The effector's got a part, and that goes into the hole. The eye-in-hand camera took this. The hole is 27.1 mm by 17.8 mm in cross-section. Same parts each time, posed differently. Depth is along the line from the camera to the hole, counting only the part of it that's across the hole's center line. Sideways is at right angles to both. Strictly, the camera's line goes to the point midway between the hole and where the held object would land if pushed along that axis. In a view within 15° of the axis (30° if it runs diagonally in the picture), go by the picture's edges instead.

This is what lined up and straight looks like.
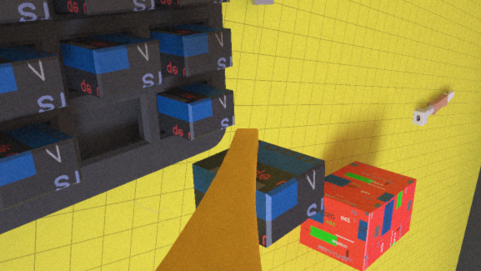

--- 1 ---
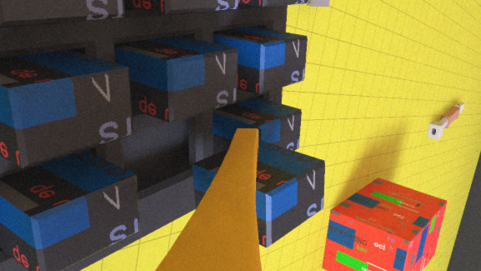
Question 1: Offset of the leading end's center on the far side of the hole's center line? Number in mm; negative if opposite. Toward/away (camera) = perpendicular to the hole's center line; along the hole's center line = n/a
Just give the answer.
9.2
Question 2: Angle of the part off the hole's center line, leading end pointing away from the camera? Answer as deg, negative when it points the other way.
4
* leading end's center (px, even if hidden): (223, 172)
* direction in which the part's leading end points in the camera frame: [-0.77, -0.23, 0.59]

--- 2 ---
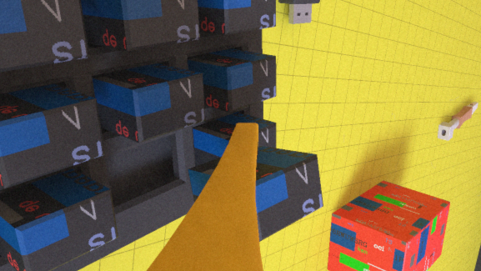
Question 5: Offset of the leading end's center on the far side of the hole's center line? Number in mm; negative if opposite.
2.6
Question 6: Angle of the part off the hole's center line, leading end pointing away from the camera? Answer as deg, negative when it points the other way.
12
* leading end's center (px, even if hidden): (225, 180)
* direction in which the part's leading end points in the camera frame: [-0.69, -0.09, 0.72]

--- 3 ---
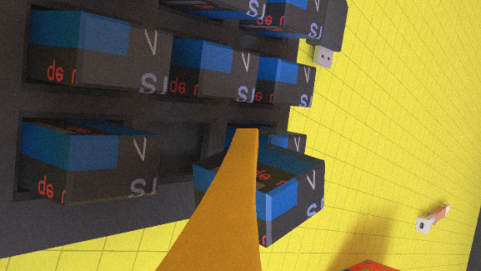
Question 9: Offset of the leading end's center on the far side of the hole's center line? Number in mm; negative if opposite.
1.8
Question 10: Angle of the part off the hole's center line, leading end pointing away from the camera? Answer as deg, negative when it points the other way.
2
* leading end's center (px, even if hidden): (223, 172)
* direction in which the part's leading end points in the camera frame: [-0.77, -0.23, 0.59]

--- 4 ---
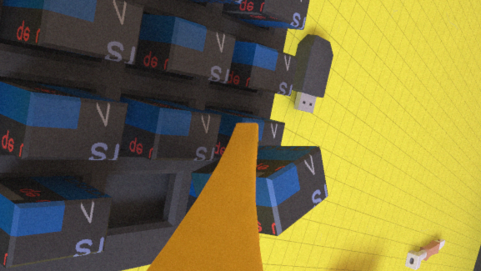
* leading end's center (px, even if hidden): (224, 182)
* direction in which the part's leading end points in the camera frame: [-0.80, 0.00, 0.60]

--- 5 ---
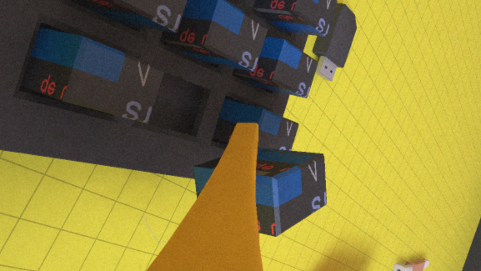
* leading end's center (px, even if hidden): (223, 180)
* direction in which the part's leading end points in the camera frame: [-0.82, -0.06, 0.57]

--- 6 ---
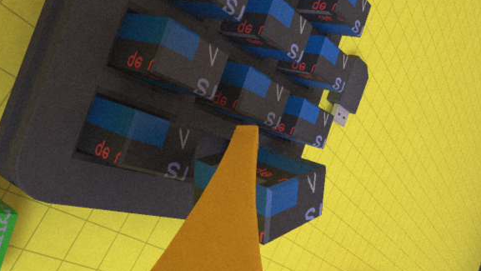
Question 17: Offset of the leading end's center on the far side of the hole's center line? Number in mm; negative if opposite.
-17.3
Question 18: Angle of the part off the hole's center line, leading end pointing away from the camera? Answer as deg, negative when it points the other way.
0
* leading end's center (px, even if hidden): (224, 174)
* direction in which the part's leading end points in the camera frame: [-0.77, -0.23, 0.60]

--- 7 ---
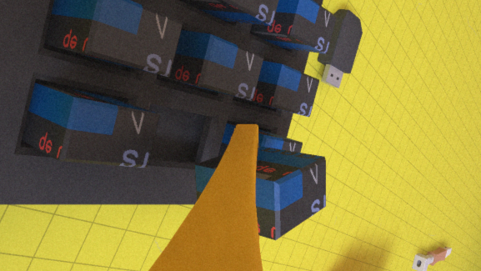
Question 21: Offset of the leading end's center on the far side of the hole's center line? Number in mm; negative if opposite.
-1.0
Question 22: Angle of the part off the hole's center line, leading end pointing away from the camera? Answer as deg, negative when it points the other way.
-2
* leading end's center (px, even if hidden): (223, 178)
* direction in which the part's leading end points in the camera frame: [-0.82, -0.12, 0.56]
